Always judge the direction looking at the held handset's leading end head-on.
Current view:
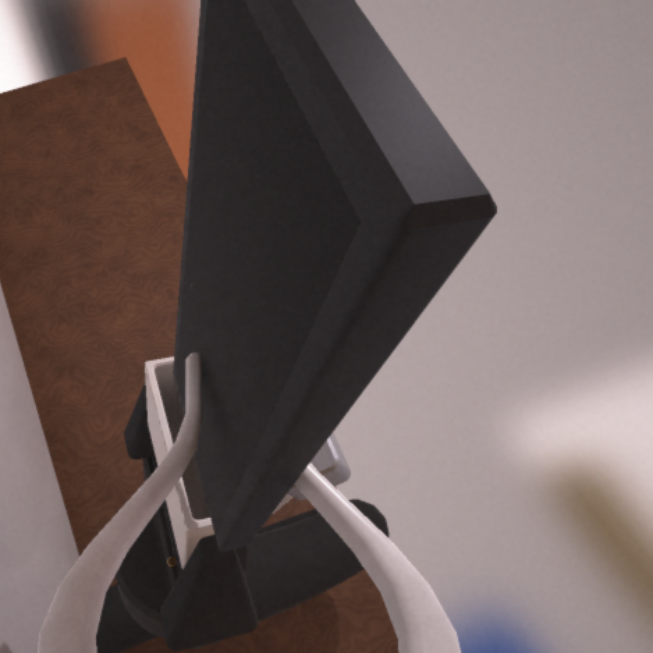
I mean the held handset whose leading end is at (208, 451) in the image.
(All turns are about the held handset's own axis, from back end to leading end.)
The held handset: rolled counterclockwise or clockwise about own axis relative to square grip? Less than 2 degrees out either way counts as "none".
Clockwise
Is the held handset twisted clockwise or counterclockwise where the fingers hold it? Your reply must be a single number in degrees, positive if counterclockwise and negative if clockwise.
-13
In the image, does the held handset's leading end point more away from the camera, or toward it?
Away
